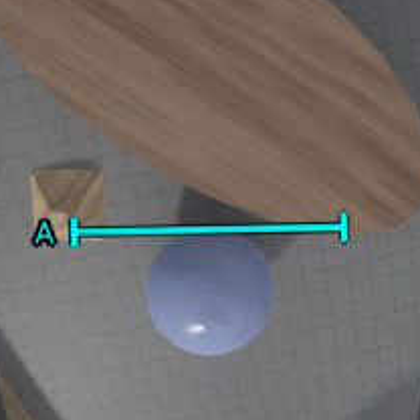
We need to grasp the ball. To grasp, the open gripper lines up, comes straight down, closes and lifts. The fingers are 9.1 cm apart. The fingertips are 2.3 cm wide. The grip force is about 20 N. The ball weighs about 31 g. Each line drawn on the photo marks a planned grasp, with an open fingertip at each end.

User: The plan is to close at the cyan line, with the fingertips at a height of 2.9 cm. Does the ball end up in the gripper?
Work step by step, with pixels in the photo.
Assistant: Open fingertips: [74, 232] and [343, 227]
Way in: clear.
The fingers overlap it by 1.1 cm from their tips.
They only catch its edge, so the first finger pushes it aside.
Answer: No.
